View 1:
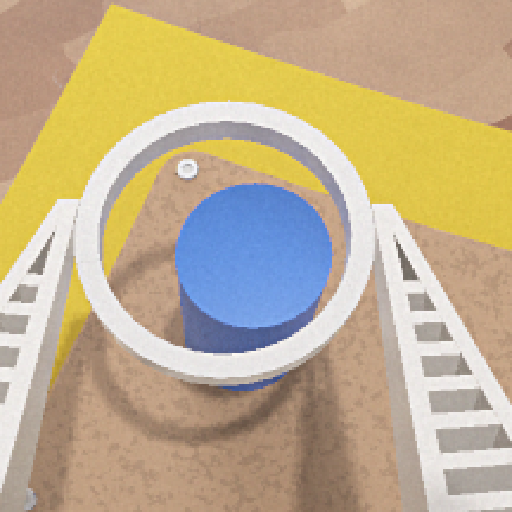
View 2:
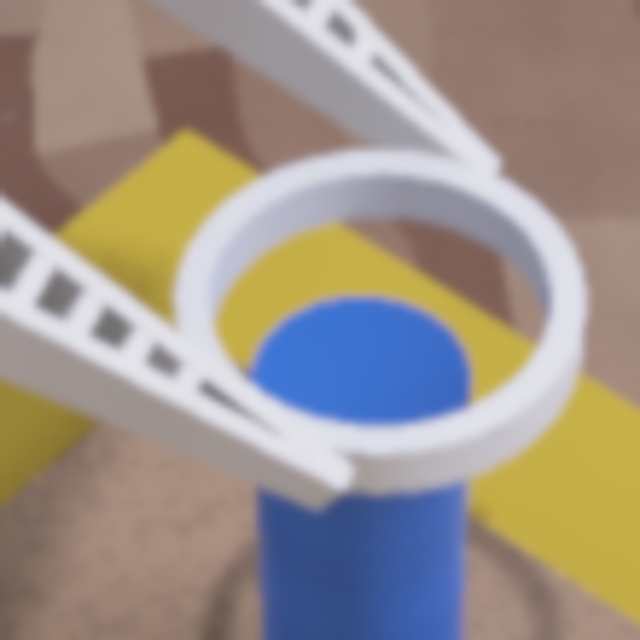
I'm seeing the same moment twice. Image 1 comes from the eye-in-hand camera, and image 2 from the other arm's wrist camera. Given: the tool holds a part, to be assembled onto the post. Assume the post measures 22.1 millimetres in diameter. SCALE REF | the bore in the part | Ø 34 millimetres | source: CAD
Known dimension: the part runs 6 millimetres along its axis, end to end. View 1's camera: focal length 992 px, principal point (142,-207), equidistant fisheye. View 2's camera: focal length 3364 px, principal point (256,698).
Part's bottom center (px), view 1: (224,247)
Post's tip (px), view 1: (254,253)
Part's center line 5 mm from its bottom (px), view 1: (224,236)
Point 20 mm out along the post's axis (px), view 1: (259,206)
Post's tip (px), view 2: (360,377)
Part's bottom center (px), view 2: (379,339)
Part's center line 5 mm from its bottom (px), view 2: (379,305)
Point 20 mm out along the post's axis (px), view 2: (359,237)
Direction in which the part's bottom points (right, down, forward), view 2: [0.03, 0.59, 0.81]
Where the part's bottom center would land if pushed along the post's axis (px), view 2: (379,349)
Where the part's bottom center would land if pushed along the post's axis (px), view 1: (224,250)

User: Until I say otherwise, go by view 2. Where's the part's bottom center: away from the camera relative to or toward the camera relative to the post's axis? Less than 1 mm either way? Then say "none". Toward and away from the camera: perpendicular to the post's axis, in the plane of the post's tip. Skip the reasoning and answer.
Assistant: Away

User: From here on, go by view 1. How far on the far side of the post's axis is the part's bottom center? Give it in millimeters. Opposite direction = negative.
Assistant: 0.3
